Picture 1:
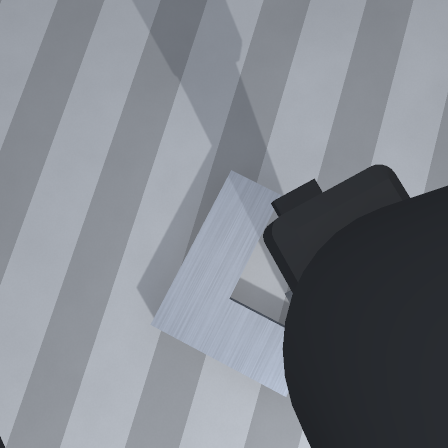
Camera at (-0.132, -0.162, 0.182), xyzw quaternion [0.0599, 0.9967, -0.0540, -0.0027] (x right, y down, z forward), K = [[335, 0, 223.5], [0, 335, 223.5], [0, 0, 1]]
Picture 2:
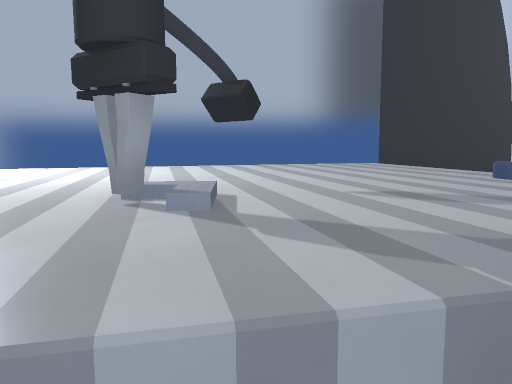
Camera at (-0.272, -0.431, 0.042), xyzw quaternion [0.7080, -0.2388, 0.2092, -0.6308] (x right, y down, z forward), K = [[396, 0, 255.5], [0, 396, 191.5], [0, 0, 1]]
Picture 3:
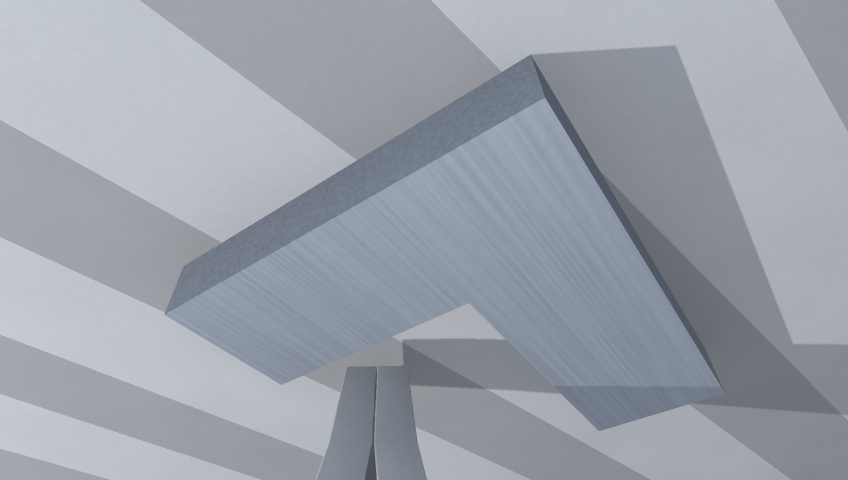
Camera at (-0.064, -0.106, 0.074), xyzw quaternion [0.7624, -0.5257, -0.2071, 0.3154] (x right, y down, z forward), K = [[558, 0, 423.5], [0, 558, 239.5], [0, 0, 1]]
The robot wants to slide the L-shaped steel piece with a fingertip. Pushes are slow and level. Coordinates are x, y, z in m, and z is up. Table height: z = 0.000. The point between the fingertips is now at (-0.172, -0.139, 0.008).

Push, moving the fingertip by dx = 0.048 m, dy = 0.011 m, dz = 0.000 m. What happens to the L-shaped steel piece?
It slides, and turns clockwise by about 35° (seen from above).
